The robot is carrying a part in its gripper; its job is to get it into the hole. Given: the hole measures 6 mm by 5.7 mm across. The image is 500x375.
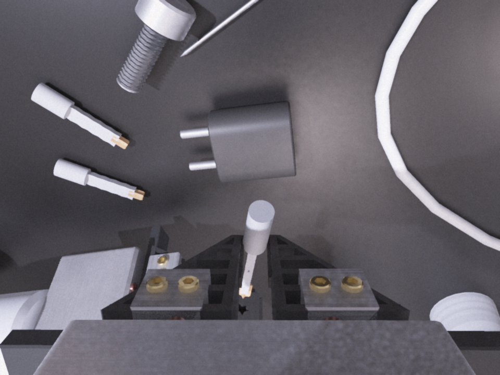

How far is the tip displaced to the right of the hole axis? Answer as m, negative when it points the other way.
+0.0012
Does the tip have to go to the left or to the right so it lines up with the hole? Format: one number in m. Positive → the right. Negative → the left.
-0.0012
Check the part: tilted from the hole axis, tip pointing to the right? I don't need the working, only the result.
no
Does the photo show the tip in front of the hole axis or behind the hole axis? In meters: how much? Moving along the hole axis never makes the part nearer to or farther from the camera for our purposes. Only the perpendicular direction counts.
0.0019 m behind
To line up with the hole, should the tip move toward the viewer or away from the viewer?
toward
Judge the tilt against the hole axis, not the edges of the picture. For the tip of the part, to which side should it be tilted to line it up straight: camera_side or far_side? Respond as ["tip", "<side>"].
["tip", "far_side"]
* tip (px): [243, 293]
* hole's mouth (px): [242, 308]
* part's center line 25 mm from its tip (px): [251, 257]
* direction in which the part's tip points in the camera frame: [-0.13, 0.74, 0.66]
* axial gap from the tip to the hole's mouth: 0.0100 m
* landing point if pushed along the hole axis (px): [244, 304]
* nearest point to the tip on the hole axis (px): [241, 298]
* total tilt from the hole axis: 11 deg
